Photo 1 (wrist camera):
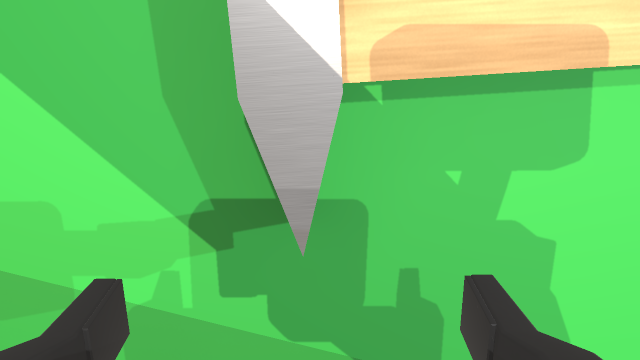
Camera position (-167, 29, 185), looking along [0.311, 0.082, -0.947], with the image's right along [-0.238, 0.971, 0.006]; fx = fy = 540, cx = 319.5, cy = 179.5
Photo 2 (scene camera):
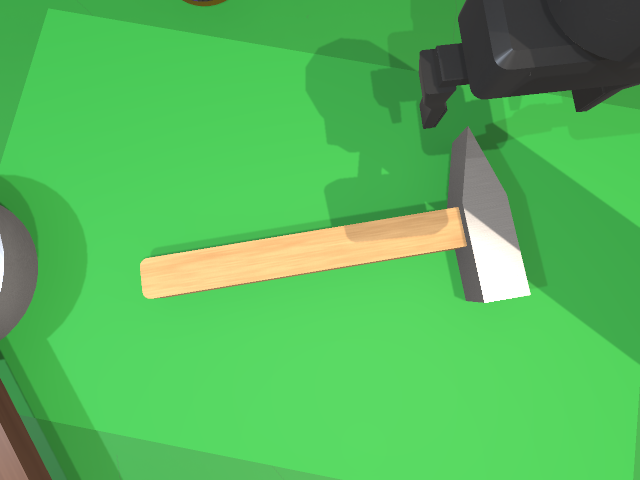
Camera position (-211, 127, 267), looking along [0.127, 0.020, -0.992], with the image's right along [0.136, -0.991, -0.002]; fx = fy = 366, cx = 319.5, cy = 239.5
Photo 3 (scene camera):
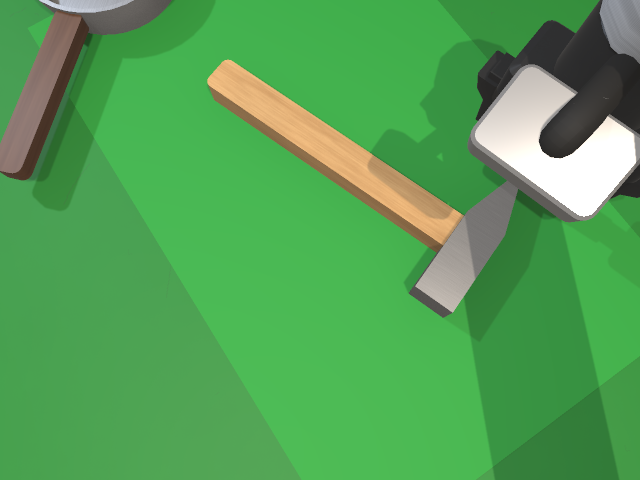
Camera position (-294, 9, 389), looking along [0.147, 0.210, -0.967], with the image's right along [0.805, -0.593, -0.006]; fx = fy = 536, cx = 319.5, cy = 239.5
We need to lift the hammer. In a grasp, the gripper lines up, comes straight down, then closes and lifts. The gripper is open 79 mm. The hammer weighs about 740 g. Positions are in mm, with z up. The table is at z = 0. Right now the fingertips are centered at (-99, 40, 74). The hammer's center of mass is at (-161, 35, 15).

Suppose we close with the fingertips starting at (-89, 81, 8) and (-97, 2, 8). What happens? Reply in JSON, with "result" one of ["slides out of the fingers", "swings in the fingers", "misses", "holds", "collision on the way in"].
{"result": "swings in the fingers"}
